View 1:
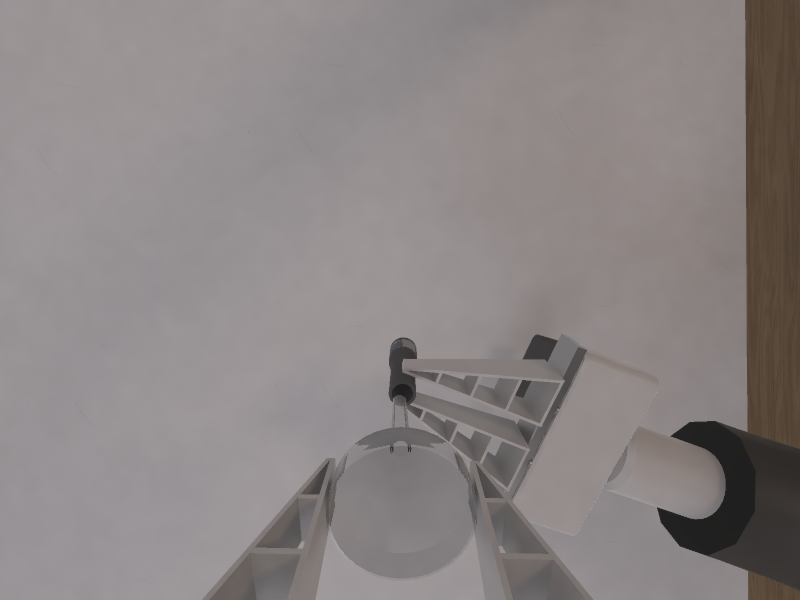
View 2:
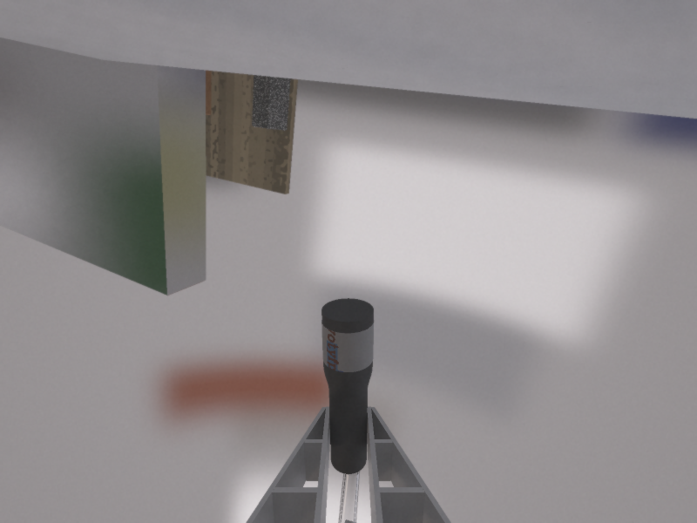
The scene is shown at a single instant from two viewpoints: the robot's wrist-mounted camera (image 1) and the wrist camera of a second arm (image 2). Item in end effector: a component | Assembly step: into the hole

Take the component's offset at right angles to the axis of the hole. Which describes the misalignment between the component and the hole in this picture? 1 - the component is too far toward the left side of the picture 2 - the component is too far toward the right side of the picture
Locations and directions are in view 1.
1
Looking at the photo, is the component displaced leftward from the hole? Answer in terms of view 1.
Yes
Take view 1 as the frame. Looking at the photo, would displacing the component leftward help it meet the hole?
No
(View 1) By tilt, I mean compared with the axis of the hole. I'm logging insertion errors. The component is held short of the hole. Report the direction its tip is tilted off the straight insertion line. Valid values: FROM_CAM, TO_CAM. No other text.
FROM_CAM
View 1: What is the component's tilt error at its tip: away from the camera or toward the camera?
The tip is off by 4° away from the camera.
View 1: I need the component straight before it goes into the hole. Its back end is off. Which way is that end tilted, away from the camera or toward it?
Toward the camera.
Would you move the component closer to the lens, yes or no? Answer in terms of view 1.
Yes
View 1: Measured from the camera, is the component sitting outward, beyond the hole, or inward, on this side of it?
Outward
